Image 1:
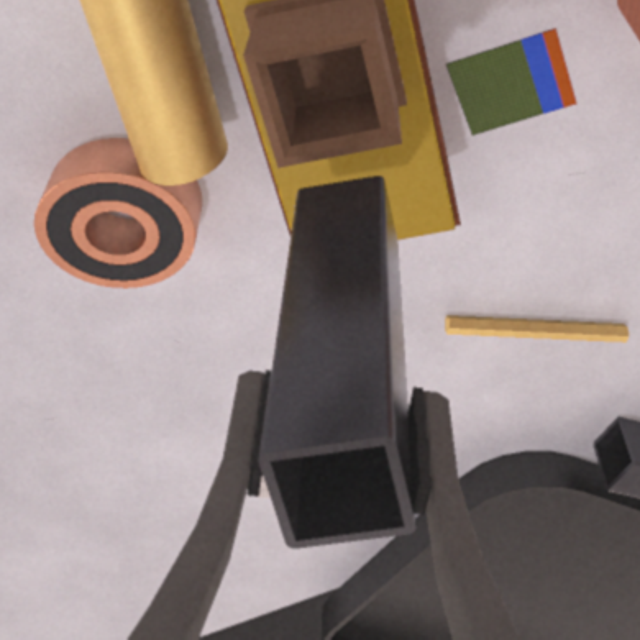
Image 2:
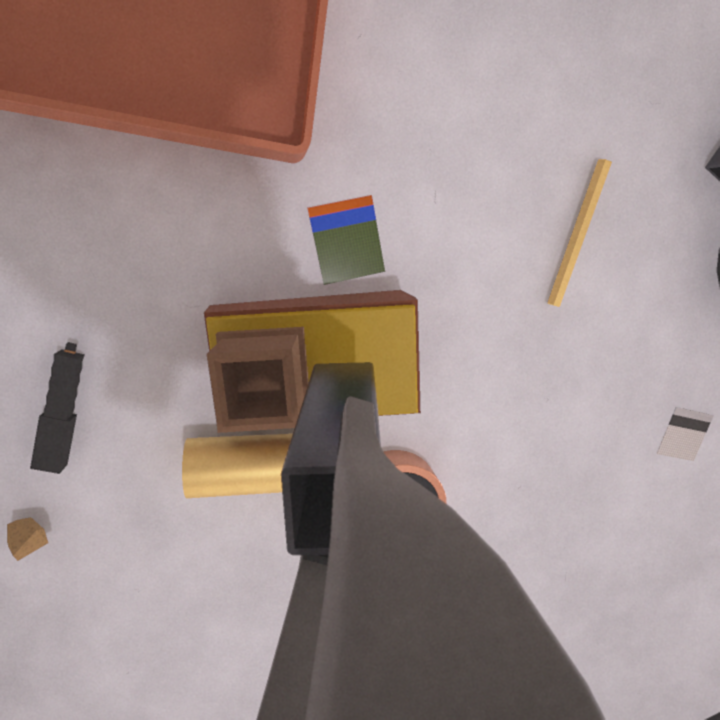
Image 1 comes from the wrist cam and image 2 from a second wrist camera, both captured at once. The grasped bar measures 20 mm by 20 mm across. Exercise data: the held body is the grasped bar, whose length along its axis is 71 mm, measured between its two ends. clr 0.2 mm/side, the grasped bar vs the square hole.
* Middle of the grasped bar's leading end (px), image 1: [348, 219]
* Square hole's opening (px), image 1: [324, 100]
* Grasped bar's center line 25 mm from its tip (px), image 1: [345, 291]
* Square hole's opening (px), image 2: [254, 391]
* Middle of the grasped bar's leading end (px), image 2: [344, 391]
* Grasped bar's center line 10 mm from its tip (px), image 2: [343, 402]
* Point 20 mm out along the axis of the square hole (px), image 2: [242, 414]
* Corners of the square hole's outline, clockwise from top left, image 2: [219, 364], [281, 360], [287, 417], [227, 421]
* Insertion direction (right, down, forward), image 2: [-0.03, -0.27, 0.96]
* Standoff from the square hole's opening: 0.05 cm
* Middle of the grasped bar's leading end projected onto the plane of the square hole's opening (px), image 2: [344, 390]
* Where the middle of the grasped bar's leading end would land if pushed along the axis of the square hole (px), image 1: [348, 217]
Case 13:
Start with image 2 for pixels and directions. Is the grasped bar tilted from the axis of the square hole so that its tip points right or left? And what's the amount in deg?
Right, 1.4 degrees
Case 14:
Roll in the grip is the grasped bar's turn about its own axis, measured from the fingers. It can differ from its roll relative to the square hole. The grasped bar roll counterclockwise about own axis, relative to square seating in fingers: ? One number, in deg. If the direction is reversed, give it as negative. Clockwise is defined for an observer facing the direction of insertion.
19.2
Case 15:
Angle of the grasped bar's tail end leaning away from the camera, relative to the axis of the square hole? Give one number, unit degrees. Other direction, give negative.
0.9
